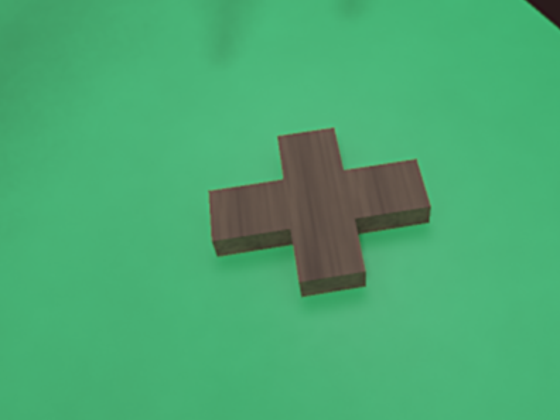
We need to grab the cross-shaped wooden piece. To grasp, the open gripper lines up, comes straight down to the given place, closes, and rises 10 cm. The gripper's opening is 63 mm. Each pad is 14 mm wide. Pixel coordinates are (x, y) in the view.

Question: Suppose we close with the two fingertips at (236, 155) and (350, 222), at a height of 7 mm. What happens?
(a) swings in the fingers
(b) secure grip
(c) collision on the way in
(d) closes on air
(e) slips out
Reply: c
